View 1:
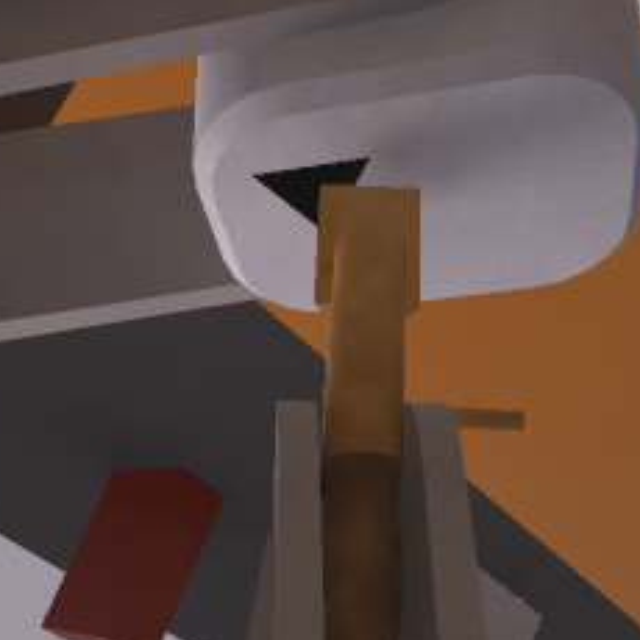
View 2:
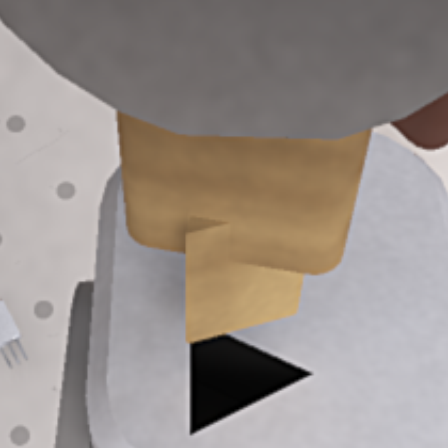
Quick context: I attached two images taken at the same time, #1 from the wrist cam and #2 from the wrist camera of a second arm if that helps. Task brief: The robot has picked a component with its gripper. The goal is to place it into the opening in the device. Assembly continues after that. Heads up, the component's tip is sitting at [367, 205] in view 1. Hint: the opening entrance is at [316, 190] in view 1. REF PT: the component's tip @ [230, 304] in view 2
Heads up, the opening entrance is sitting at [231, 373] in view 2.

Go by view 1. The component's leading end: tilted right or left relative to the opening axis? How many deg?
3° right
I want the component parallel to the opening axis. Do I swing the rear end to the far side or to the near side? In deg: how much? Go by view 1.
0°
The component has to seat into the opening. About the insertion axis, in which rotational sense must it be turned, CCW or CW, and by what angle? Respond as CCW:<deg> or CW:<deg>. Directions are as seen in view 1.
CCW:13
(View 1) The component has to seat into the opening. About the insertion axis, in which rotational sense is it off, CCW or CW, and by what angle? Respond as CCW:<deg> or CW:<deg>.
CW:13
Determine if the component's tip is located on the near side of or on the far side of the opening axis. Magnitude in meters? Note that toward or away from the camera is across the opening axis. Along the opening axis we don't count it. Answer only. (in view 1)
0.000 m
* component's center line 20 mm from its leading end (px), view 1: [359, 454]
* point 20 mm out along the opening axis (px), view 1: [317, 431]
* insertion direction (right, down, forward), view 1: [0.03, -0.91, 0.42]
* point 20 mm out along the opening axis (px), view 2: [249, 100]
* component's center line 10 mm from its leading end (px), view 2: [238, 187]
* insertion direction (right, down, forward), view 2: [0.02, 0.55, 0.83]
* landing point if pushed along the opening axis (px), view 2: [229, 324]
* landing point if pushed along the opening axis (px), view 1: [367, 182]
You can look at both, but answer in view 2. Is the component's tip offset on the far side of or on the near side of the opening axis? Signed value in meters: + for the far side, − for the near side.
0.004
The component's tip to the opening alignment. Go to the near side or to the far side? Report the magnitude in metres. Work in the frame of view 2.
0.004 m to the near side
